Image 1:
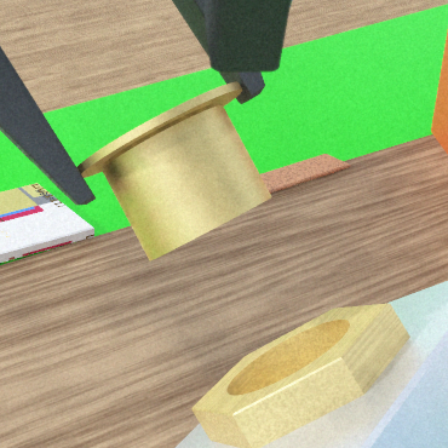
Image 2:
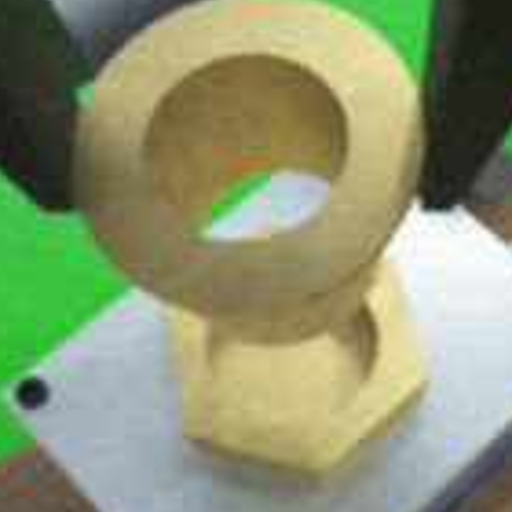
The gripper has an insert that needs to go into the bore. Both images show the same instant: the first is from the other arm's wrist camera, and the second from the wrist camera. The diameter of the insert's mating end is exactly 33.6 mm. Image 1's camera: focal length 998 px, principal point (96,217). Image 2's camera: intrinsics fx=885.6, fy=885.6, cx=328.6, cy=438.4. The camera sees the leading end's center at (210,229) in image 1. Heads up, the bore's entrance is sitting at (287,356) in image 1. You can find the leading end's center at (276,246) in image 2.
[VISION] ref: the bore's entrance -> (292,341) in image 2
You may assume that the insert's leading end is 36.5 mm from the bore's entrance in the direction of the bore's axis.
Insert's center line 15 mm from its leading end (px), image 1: (181,175)
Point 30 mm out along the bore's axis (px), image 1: (224,252)
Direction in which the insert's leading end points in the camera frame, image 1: [0.47, 0.88, -0.05]
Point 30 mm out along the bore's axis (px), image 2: (280,266)
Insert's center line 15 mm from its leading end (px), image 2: (261,197)
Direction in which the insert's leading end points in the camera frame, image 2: [0.09, 0.25, 0.96]
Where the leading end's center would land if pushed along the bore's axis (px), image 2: (291,342)
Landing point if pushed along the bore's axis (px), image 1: (287,356)

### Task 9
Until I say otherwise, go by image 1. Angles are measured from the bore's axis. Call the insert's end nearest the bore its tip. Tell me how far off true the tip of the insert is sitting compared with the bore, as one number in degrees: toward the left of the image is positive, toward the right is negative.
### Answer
3°

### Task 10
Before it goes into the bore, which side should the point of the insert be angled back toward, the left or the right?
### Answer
It should be angled back toward the right.

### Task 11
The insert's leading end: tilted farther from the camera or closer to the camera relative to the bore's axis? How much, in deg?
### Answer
4° closer

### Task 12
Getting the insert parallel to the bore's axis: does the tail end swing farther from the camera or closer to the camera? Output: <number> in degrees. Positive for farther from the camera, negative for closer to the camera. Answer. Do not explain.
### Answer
-4
